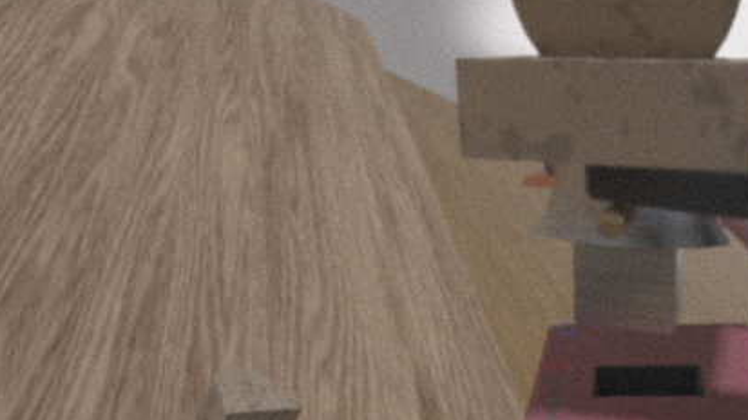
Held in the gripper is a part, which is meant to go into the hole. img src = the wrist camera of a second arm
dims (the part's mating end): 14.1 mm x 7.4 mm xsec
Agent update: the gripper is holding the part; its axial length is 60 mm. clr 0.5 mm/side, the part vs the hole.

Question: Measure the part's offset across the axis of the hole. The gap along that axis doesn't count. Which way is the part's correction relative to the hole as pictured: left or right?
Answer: Right
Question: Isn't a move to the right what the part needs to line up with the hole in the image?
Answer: Yes
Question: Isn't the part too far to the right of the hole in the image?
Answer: No
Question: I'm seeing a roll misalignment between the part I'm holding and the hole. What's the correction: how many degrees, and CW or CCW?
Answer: 11° CCW
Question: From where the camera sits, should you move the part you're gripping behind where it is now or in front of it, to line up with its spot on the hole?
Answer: In front
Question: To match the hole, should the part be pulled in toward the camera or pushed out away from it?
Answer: Pulled in
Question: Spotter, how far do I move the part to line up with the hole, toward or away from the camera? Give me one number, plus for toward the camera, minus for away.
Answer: +1.2 mm
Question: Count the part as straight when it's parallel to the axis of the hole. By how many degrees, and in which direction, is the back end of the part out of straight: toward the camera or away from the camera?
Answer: 2°, away from the camera
